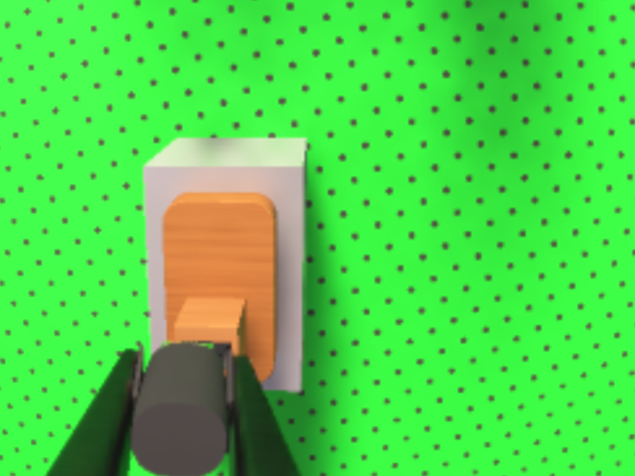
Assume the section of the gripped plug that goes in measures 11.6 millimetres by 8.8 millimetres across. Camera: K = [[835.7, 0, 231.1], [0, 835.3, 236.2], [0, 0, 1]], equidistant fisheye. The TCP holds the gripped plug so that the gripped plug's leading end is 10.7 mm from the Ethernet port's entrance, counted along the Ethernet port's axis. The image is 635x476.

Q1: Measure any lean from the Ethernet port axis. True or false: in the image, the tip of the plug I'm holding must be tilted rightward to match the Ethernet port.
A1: True
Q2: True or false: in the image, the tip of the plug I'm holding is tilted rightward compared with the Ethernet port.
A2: False
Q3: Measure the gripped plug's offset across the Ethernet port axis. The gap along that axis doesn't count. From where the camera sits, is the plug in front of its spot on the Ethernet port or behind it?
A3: in front
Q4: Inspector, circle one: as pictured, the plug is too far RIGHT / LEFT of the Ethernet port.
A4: Left
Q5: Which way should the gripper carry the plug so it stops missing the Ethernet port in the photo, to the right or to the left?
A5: It should carry it to the right.
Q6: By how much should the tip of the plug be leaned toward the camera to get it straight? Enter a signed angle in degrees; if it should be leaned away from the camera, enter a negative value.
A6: 9°
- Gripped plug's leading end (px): [187, 355]
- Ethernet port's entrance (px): [206, 355]
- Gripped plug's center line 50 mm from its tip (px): [179, 435]
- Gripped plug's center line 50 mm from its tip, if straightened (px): [143, 467]
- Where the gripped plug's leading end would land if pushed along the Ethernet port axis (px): [194, 338]
